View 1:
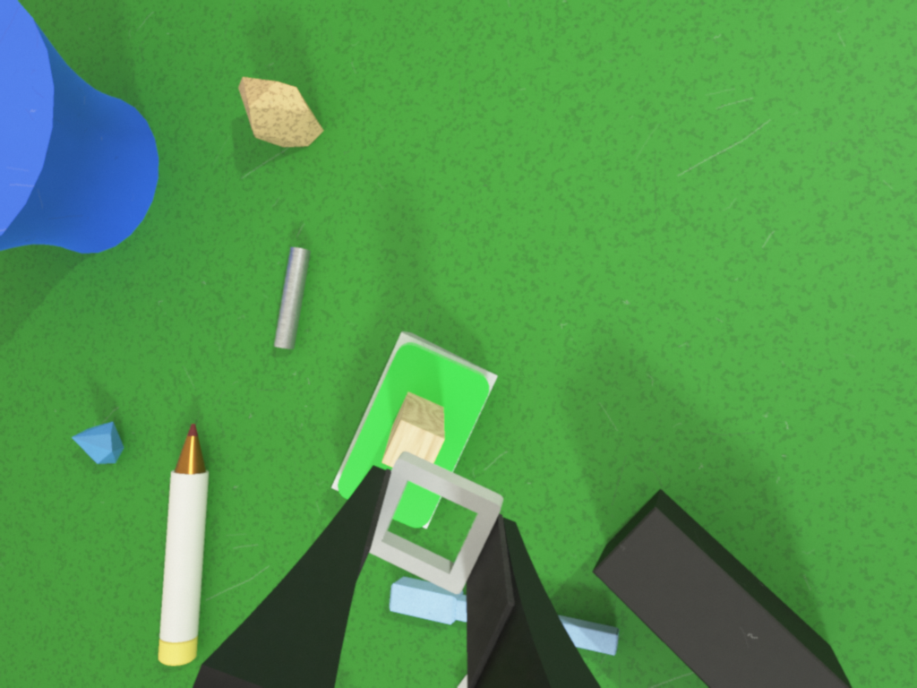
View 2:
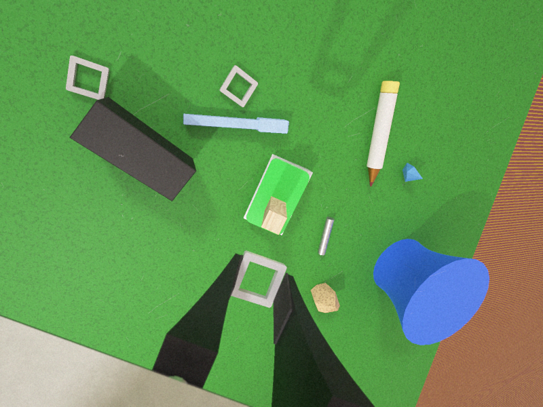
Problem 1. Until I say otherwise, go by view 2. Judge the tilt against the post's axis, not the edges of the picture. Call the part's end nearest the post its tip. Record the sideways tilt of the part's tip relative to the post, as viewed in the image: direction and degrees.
Left, 11.9°
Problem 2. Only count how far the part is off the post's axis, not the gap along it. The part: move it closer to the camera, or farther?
Closer
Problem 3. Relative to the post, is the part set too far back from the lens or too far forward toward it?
Too far back from the lens, 6.2 mm.
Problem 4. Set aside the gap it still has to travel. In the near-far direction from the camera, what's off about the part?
It's too far from the camera.
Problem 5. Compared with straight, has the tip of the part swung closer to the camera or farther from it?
farther
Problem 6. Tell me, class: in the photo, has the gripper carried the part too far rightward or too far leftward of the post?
It has carried it too far leftward.
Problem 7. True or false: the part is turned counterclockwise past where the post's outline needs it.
True
